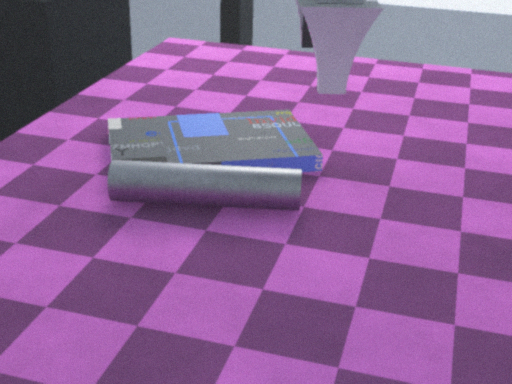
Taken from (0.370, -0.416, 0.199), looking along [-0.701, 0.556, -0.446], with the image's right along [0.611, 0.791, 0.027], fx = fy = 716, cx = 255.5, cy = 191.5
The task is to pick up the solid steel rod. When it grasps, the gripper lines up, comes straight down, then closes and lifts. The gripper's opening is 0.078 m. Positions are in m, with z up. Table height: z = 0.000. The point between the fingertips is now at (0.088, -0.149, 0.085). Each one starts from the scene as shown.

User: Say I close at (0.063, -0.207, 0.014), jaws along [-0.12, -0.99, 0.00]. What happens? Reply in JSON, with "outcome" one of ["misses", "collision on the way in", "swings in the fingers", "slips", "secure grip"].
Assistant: {"outcome": "collision on the way in"}

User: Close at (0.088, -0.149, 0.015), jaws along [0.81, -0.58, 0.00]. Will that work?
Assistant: No

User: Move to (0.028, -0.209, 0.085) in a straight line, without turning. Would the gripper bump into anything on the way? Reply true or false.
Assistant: false
